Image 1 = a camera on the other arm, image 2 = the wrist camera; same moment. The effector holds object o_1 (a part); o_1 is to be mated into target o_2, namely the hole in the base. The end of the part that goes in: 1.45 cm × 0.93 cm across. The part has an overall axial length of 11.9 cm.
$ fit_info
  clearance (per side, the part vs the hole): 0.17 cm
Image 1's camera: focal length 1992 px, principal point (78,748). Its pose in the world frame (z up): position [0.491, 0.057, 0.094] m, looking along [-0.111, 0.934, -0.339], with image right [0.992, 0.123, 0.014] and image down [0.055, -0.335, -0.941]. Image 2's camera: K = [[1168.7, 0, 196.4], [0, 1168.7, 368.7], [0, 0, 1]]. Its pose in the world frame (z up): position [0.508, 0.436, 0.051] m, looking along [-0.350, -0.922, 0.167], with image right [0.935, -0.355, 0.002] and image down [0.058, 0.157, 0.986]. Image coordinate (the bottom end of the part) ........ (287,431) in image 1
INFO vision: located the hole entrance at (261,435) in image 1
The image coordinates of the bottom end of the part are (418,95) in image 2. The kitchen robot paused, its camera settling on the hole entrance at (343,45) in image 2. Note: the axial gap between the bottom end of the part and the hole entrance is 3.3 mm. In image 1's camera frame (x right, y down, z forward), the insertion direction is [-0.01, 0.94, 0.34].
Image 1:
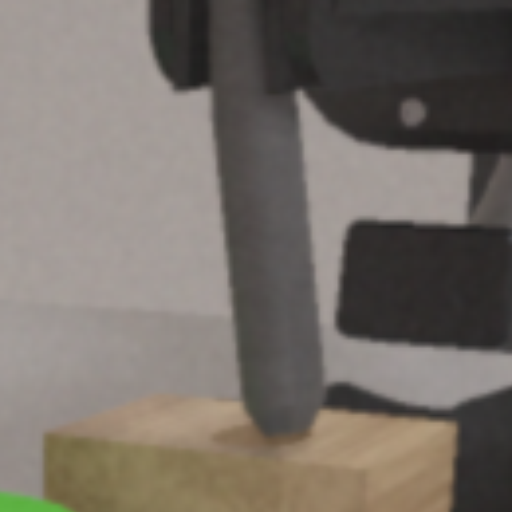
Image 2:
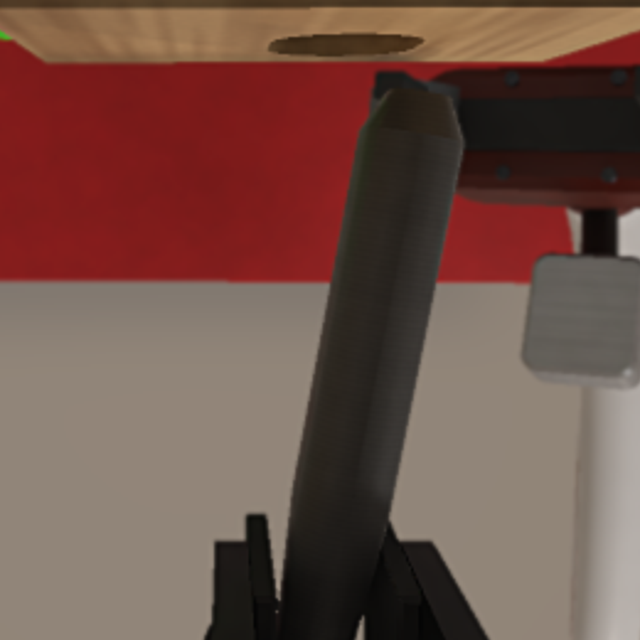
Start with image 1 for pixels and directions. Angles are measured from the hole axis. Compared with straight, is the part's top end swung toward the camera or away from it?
The top end is swung away from the camera.
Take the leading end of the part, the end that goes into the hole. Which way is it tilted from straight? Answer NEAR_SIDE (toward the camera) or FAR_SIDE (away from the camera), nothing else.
NEAR_SIDE
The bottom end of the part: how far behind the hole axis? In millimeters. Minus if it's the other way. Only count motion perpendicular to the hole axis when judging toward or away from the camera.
-14.2
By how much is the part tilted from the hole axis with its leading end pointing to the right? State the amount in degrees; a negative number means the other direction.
9
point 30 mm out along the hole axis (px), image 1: (271,215)
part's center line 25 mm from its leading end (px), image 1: (268,239)
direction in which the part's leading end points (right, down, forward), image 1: [0.13, 0.96, 0.25]
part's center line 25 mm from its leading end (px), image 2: (368,352)
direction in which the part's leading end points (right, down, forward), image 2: [0.17, -0.97, -0.15]
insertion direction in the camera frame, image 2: [0.00, -0.99, -0.17]
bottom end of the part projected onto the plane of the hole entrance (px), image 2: (419,58)
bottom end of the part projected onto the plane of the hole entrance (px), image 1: (286,456)
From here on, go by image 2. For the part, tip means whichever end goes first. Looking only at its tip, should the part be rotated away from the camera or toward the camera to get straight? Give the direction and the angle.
Toward the camera, 2°
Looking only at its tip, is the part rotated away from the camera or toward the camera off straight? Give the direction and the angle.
Away from the camera, 2°
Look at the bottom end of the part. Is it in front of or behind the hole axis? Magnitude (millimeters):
13.0 mm behind
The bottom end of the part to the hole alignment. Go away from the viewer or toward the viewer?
toward
